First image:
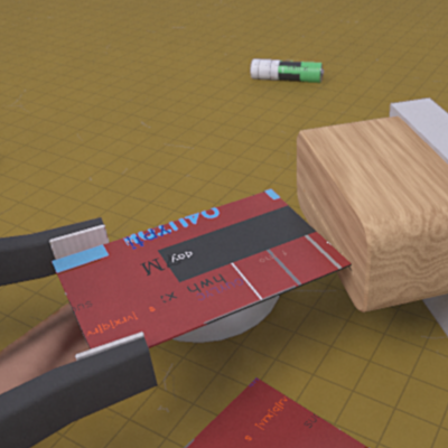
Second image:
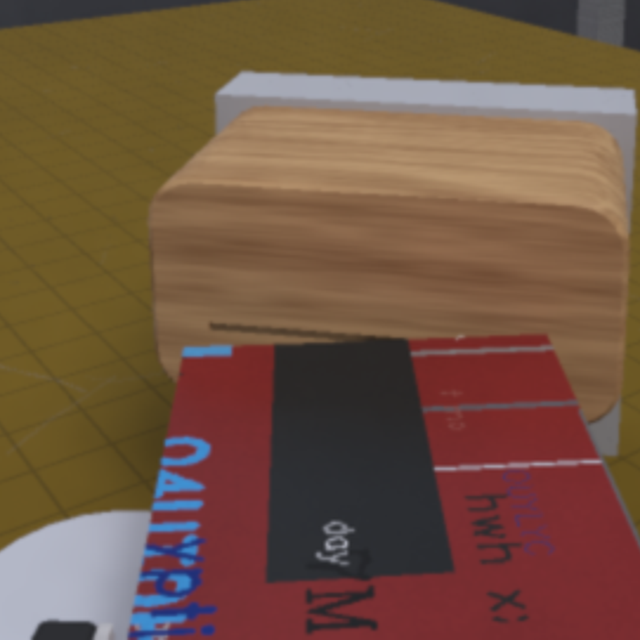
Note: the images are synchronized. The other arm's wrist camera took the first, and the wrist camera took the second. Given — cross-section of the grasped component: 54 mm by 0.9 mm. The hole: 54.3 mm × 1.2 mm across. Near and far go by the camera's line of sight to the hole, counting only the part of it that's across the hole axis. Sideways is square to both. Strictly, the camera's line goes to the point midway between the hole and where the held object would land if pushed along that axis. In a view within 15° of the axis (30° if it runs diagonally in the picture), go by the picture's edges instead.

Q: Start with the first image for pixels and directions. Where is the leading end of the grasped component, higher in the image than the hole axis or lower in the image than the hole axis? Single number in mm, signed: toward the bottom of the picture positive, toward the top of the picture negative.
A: -2.4
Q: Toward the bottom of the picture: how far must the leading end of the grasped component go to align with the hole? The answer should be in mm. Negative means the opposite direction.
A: 2.4
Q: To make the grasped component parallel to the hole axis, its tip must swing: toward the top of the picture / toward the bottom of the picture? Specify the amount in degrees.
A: Down, 9 degrees
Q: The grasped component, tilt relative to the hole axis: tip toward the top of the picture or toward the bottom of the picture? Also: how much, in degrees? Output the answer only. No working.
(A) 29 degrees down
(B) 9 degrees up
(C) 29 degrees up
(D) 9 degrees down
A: B
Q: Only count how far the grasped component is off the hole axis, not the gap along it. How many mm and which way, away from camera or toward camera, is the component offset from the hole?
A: 1.7 mm toward the camera.
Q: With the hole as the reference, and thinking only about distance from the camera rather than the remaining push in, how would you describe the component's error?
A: Closer to the camera than the target
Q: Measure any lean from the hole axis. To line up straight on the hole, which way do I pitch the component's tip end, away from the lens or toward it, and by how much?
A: Toward the lens, 12°
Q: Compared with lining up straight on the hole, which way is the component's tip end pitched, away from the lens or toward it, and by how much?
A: Away from the lens, 12°
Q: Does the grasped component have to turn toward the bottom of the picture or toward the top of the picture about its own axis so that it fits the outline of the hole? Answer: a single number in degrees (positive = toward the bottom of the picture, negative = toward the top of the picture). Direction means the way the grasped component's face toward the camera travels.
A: 0
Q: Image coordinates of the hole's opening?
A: x=325, y=227
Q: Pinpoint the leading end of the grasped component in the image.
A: x=308, y=224
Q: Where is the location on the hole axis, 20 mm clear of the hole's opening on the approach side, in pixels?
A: x=273, y=237
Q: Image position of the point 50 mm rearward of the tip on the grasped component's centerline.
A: x=180, y=270
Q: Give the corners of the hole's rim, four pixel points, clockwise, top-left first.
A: x=304, y=189, x=352, y=270, x=352, y=272, x=304, y=192
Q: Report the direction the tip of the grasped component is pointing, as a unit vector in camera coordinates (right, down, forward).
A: [0.87, -0.29, 0.40]
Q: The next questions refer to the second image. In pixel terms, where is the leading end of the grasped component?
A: x=367, y=342
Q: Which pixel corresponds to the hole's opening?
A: x=377, y=339
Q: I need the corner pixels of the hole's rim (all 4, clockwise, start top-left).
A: x=215, y=323, x=546, y=349, x=546, y=357, x=215, y=330
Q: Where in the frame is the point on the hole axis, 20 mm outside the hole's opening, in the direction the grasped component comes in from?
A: x=351, y=406
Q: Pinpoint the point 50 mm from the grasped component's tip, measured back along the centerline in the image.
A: x=396, y=561
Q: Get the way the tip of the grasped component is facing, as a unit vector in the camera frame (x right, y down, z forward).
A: [-0.09, -0.24, 0.97]
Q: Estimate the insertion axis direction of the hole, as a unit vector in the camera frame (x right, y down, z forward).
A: [0.16, -0.24, 0.96]
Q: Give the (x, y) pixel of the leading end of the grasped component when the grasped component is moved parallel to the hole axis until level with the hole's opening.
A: x=376, y=322
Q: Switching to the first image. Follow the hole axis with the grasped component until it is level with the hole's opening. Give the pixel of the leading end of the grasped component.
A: x=325, y=220
